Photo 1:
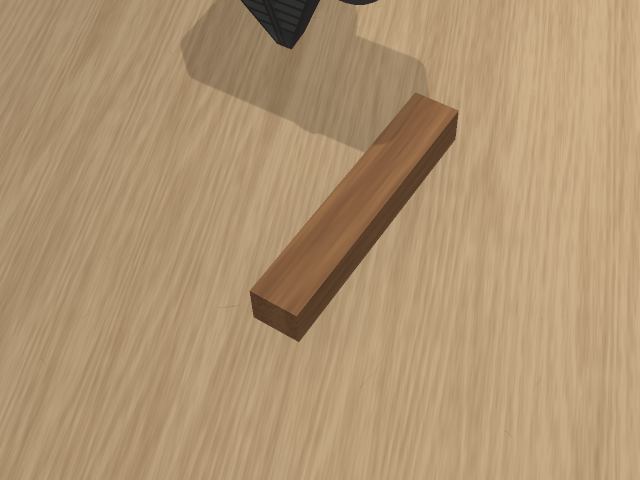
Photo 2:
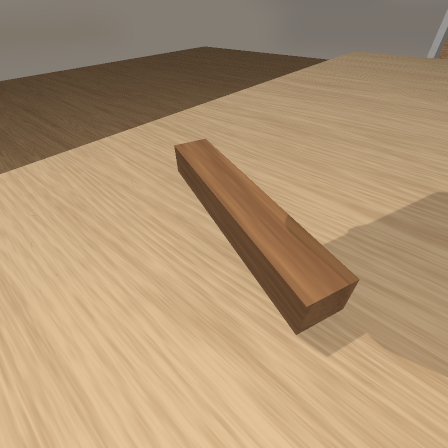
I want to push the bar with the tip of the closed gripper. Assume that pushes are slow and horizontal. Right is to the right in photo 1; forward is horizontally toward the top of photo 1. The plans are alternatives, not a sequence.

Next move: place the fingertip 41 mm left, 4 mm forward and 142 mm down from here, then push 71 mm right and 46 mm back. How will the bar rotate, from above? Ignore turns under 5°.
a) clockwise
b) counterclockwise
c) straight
b

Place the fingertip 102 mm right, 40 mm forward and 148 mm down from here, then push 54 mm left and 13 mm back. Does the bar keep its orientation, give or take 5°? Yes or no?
No

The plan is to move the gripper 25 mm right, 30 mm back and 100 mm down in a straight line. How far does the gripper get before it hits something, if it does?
All the way

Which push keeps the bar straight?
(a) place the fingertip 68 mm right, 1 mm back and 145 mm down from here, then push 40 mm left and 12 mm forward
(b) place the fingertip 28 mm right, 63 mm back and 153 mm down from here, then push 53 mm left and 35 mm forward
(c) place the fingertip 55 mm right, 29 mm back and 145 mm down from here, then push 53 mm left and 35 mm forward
(a)

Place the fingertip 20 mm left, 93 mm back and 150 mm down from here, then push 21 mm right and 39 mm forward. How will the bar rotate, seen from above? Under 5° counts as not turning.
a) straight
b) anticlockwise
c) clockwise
a

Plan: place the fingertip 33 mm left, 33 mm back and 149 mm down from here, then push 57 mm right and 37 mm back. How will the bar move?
It slides, and turns counterclockwise by about 30° (seen from above).
